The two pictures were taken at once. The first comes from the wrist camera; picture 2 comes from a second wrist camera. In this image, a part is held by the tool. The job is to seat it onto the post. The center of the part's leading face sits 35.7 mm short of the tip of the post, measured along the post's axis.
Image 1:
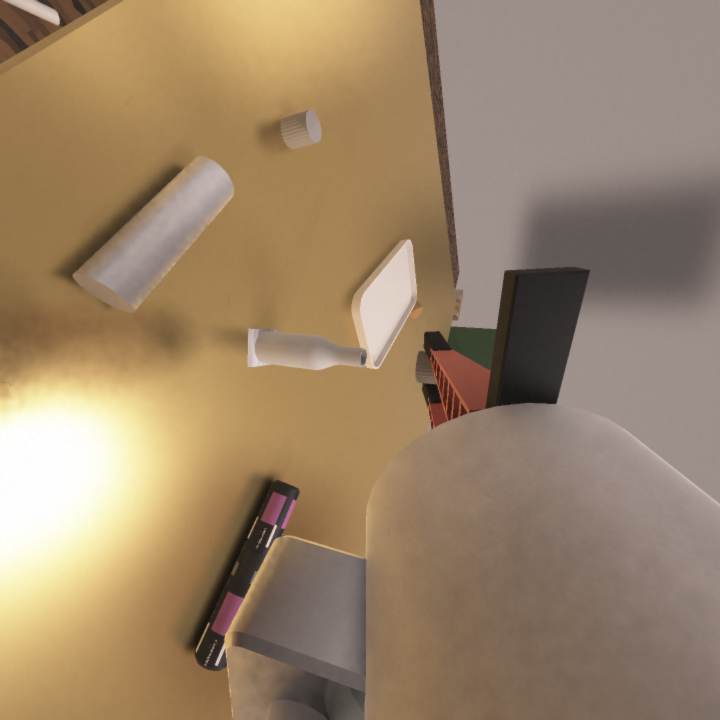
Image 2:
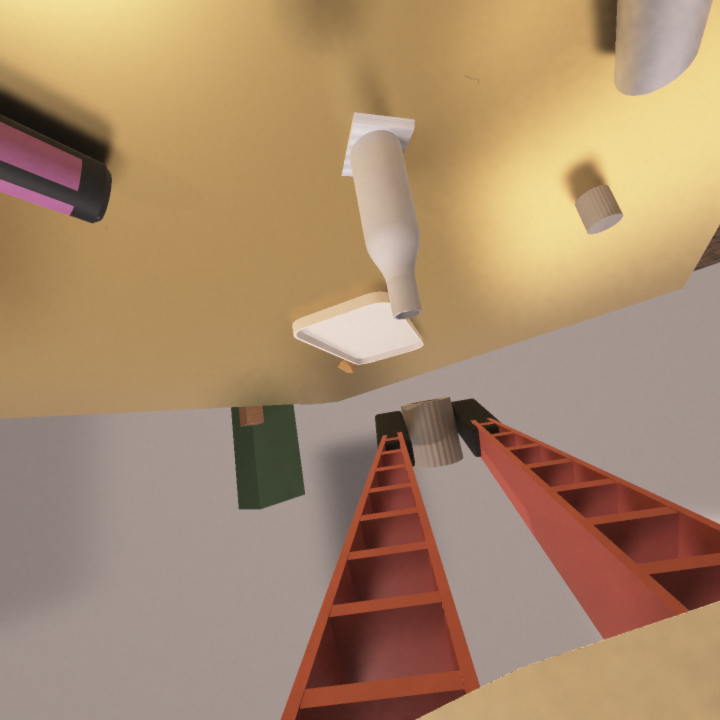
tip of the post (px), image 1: (363, 357)
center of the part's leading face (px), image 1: (418, 366)
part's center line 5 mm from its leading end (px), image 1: (426, 367)
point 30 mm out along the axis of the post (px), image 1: (409, 362)
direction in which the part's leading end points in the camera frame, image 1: [-0.94, -0.08, 0.33]
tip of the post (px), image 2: (407, 314)
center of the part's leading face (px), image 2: (424, 401)
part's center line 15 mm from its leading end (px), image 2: (433, 441)
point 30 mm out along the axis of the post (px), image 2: (422, 387)
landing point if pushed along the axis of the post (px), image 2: (407, 312)
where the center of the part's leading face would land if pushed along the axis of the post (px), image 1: (362, 360)

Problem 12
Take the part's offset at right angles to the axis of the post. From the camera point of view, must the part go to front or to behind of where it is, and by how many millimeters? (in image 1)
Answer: To behind, 3 mm

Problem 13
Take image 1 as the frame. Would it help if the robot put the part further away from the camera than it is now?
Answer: Yes

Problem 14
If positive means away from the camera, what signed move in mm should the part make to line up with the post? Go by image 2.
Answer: +3 mm

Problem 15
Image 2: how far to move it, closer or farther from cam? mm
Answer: farther, 3 mm
